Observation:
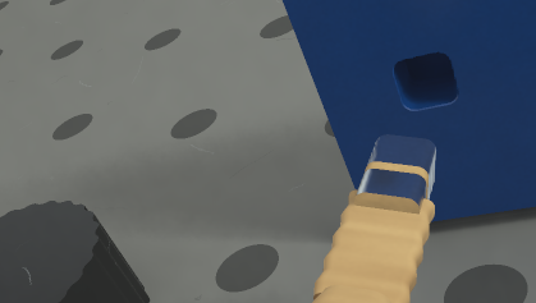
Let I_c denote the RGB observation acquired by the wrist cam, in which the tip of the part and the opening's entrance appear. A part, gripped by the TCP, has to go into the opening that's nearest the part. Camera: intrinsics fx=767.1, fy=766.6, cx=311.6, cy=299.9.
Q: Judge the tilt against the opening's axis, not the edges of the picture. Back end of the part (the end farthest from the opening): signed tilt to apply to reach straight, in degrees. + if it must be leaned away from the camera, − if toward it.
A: -2°
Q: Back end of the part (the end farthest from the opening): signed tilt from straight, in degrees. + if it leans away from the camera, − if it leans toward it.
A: 2°
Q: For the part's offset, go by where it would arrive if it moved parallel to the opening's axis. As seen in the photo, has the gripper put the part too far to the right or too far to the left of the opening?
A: It has put it too far to the left.
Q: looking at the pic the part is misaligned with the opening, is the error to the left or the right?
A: to the left
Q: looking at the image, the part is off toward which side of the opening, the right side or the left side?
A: the left side
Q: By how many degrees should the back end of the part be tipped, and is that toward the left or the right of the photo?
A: 5°, toward the right.
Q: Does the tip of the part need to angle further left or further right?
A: Further left
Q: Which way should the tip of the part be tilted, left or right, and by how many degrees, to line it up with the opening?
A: Left, 5 degrees
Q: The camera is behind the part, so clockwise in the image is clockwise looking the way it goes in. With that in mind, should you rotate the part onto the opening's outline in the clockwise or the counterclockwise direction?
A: Rotate it in the counterclockwise direction.
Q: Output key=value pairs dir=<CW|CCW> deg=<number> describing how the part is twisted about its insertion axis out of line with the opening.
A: dir=CW deg=17
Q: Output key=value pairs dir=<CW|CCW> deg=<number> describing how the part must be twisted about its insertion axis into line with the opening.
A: dir=CCW deg=17
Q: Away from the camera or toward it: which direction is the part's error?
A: Toward the camera.
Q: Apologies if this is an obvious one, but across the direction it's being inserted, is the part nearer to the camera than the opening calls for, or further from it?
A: nearer
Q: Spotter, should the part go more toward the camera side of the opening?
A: No
